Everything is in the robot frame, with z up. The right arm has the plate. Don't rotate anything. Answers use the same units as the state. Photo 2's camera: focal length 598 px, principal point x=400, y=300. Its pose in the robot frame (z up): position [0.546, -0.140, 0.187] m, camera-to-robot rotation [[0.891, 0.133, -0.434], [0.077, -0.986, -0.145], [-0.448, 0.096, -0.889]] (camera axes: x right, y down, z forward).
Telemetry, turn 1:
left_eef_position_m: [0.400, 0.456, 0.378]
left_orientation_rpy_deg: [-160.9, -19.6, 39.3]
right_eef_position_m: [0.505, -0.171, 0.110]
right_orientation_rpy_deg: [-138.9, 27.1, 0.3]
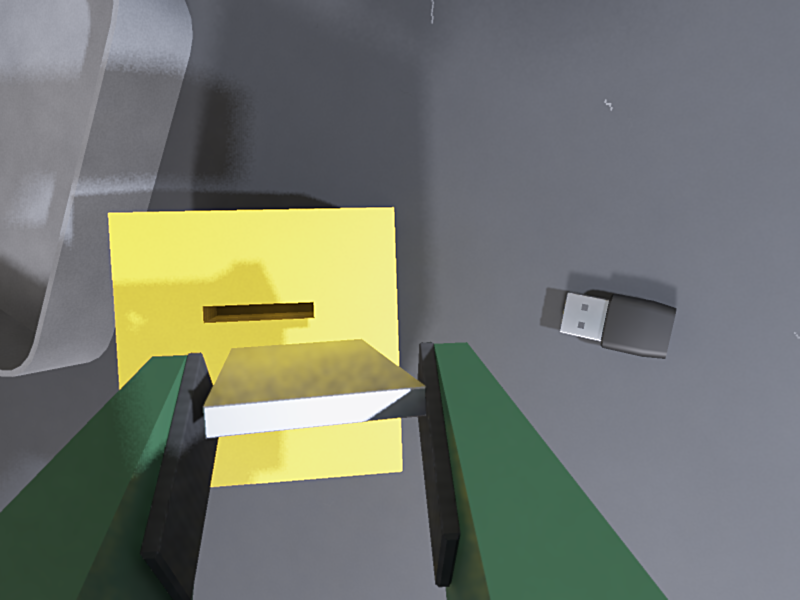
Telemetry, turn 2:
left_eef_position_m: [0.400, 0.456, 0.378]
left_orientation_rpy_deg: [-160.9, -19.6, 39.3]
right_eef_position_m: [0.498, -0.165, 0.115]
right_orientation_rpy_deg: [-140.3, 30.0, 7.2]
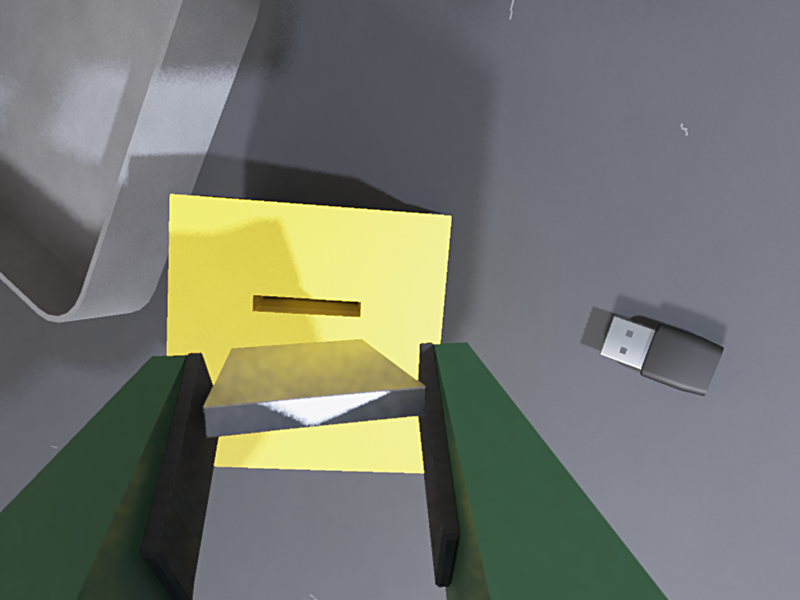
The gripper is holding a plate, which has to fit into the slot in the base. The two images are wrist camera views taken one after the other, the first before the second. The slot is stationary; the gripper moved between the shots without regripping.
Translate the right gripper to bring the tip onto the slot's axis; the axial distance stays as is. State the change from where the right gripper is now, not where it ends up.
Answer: [0.000, 0.005, 0.000]
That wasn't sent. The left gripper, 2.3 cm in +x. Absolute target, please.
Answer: [0.423, 0.456, 0.378]
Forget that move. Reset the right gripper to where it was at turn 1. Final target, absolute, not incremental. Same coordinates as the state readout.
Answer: [0.505, -0.171, 0.110]
